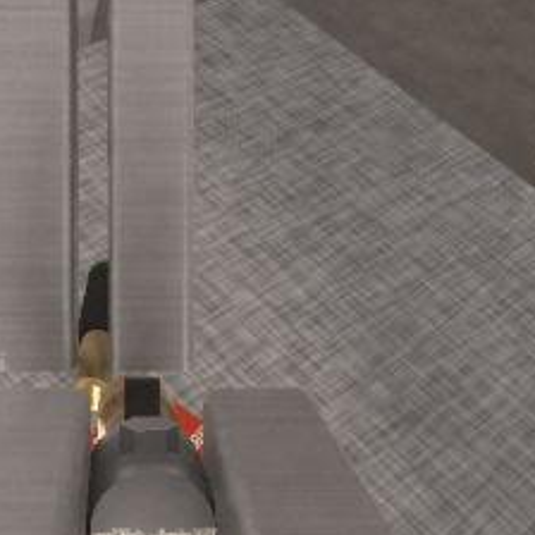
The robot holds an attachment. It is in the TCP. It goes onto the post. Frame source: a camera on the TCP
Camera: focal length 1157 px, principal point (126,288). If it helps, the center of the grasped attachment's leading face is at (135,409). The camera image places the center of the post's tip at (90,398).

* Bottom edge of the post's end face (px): (90,411)
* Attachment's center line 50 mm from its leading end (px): (152,528)
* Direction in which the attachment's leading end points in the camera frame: [-0.03, -0.14, 0.99]

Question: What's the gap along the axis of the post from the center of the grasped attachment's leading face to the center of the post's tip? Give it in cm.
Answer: Unclear from nearly end-on: probably 0.00 to 1.40 cm. A look from the side would help.
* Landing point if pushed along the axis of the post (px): (134,404)

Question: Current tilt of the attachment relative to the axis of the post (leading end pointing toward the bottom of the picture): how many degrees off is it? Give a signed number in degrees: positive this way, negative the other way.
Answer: 1

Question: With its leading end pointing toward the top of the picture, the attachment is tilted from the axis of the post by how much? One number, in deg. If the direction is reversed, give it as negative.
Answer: -1

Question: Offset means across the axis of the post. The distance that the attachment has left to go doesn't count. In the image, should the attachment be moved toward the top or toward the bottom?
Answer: Top

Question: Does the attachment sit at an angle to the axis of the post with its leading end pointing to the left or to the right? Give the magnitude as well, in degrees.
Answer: Left, 2 degrees

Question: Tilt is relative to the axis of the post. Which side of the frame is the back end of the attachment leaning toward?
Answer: Right

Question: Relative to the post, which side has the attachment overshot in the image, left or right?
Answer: Right

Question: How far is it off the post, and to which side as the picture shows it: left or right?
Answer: 6.4 mm to the right
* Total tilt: 2 degrees
